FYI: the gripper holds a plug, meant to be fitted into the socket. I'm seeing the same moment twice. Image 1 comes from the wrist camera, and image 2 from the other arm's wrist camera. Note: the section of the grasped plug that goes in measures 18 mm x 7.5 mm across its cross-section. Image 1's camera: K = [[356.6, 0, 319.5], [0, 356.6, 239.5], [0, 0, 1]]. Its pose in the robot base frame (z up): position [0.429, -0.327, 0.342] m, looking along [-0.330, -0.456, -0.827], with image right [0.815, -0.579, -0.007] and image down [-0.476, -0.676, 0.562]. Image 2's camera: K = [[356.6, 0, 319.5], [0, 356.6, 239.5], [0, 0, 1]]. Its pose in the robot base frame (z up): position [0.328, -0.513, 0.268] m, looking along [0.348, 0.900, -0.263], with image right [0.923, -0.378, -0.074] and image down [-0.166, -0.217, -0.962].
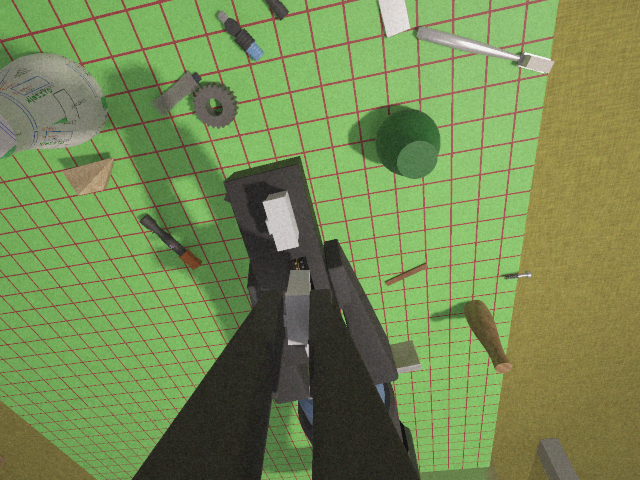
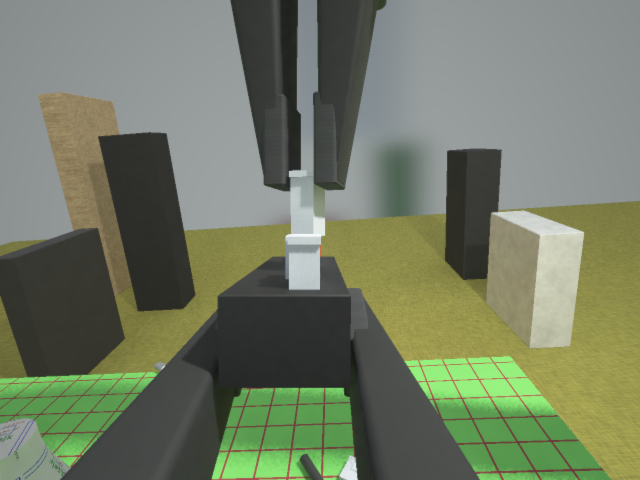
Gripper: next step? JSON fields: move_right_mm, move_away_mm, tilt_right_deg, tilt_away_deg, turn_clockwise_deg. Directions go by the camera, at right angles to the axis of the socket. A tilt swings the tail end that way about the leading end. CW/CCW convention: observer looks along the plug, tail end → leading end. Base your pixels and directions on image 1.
{"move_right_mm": 0.1, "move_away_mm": 0.0, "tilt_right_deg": 0, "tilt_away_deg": 1, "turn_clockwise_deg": -13}
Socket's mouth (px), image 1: (302, 277)
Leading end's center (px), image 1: (301, 290)
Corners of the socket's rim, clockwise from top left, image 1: (287, 260), (305, 256), (316, 293), (298, 297)
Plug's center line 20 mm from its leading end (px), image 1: (298, 318)
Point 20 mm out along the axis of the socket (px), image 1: (300, 301)
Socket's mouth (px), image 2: (309, 269)
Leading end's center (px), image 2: (308, 236)
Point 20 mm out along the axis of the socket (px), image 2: (309, 211)
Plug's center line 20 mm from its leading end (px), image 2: (308, 178)
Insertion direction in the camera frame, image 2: [0.00, 1.00, 0.05]
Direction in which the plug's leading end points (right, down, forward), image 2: [0.00, 1.00, 0.04]
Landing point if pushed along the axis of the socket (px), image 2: (309, 269)
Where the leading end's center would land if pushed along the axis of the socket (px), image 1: (301, 277)
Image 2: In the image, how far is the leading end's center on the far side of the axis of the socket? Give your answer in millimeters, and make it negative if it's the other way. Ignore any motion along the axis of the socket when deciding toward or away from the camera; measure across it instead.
0.0
